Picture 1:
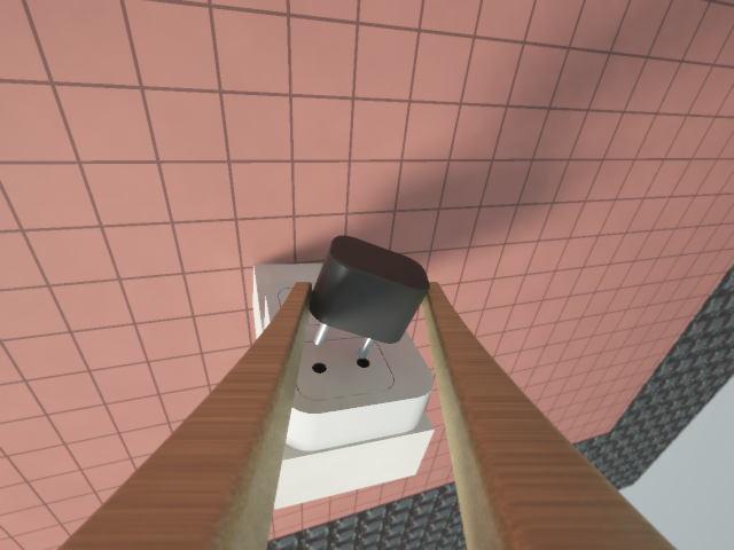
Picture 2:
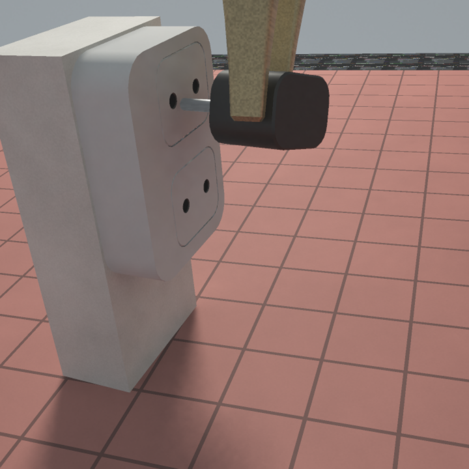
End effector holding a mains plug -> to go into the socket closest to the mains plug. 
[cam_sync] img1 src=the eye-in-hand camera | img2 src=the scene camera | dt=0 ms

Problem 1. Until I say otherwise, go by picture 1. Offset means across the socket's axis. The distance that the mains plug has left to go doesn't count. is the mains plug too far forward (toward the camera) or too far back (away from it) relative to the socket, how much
too far back, 4 mm

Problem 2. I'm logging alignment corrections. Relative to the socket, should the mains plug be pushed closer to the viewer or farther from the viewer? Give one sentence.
It should be pushed closer to the viewer.

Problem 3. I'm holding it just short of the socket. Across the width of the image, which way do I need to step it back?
To the right.

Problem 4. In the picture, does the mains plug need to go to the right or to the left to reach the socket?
It needs to go to the right.

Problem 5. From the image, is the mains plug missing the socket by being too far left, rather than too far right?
Yes

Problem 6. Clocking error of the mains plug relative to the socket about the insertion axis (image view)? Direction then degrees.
CW 18 deg

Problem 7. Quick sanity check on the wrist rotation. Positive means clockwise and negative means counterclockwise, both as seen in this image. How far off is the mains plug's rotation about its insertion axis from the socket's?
18°

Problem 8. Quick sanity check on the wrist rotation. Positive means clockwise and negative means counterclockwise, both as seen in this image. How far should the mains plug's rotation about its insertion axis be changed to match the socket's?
-18°

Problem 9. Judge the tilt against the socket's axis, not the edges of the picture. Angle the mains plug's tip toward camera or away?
away

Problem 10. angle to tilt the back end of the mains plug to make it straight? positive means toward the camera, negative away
+2°

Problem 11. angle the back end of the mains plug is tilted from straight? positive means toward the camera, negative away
-2°

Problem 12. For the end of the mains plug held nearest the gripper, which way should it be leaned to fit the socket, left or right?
left

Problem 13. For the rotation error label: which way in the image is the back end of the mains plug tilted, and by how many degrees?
Right, 12°
